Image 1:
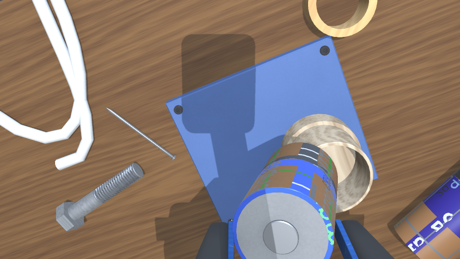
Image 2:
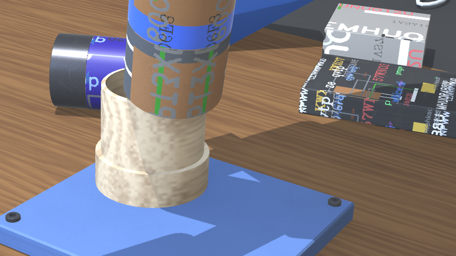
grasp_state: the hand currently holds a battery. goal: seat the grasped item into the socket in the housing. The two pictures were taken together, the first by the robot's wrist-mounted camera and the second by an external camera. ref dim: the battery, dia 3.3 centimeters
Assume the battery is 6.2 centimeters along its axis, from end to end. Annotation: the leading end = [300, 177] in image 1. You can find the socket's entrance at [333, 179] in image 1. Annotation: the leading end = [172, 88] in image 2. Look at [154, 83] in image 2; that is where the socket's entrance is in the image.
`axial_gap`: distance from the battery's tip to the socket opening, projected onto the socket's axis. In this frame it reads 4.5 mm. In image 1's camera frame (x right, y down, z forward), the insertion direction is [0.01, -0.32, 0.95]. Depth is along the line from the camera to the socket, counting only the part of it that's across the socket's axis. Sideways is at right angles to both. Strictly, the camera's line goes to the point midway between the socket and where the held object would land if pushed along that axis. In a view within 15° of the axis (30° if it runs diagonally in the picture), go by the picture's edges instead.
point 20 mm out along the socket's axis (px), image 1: [344, 199]
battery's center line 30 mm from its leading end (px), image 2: [180, 13]
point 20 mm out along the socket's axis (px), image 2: [155, 29]
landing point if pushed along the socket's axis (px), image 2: [172, 100]
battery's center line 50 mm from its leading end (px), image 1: [285, 222]
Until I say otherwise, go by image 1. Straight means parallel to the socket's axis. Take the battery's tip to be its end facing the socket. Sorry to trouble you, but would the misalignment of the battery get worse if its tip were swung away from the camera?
Yes
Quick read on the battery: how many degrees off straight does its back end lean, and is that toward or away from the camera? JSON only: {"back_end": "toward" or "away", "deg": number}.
{"back_end": "toward", "deg": 12.3}
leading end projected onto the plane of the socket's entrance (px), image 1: [299, 172]
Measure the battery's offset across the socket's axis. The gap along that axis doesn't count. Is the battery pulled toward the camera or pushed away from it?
pulled
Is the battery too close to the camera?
Yes.
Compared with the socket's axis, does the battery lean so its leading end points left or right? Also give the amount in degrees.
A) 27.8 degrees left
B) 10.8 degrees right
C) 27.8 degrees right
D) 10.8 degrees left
B
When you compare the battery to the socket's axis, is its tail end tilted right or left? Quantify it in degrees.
left, 10.8 degrees
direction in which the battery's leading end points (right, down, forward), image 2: [-0.12, 0.76, 0.64]
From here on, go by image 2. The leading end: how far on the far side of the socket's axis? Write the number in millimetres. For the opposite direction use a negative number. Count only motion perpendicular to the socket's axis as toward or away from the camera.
-15.4
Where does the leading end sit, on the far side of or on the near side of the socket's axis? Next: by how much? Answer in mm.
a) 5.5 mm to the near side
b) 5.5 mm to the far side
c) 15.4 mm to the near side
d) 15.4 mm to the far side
c
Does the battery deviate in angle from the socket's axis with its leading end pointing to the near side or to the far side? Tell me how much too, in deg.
far side, 16.0 degrees
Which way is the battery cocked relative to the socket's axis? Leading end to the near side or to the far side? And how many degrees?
far side, 16.0 degrees
